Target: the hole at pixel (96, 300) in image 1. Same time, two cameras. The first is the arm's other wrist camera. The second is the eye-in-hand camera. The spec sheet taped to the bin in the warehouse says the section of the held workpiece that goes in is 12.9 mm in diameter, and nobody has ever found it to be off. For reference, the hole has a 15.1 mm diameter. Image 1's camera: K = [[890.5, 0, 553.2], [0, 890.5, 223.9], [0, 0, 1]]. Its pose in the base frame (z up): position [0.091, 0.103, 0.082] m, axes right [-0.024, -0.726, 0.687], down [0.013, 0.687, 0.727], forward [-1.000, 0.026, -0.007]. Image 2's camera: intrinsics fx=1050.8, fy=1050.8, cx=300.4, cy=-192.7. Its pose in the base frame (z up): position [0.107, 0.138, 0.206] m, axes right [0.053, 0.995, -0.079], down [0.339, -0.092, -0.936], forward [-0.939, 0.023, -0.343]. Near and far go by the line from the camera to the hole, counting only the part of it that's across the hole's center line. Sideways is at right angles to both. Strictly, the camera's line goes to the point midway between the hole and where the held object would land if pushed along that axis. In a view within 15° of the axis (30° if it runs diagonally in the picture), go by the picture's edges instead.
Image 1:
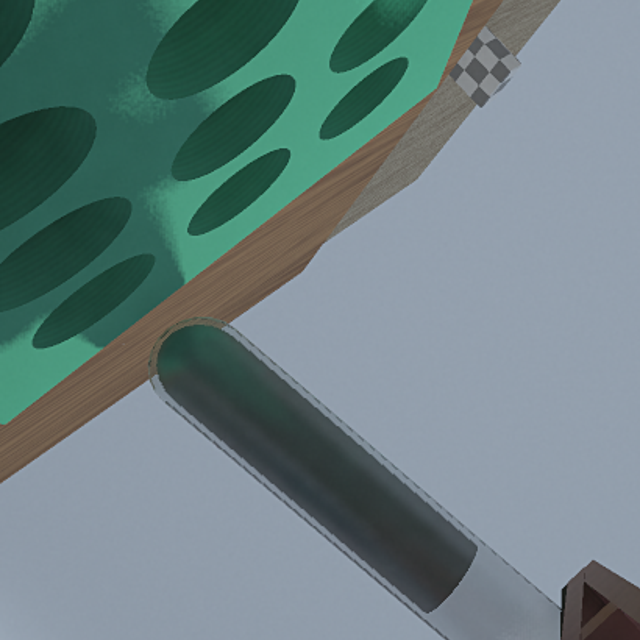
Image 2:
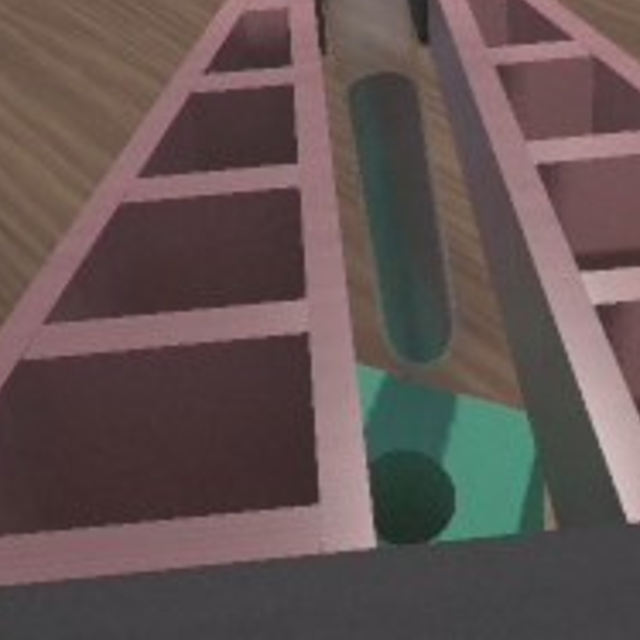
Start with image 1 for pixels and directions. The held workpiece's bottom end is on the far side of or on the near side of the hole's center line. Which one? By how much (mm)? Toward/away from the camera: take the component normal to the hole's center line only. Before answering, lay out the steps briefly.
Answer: Image 1: leading end at [164, 333], hole at [96, 300]
Image 2: leading end at [423, 357], hole at [405, 495]
Let g be the gap along the axis, d the offset away from image 1's camera, and s the offset to the right in image 1
s ≈ 3.0 mm
In image 1 it looks 8.7 mm out along the axis: 0.96 g + 0.26 d = 8.7
In image 2 it looks 19.5 mm out along the axis: 0.6 g + 0.76 d + 0.26 s = 19.5
Solving: g = 3.0 mm, d = 22.2 mm
So: Far side, 22.2 mm
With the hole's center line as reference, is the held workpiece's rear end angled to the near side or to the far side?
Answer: Far side
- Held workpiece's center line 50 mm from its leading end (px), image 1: [444, 572]
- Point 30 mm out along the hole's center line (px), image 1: [284, 501]
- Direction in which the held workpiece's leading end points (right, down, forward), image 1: [-0.74, -0.67, -0.07]
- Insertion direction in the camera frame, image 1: [-0.69, -0.73, 0.01]
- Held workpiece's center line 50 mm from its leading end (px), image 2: [382, 97]
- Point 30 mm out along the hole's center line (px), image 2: [396, 344]
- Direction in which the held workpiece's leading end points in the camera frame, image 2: [0.16, 0.95, 0.26]
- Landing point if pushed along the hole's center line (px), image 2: [424, 370]
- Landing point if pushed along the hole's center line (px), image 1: [149, 317]
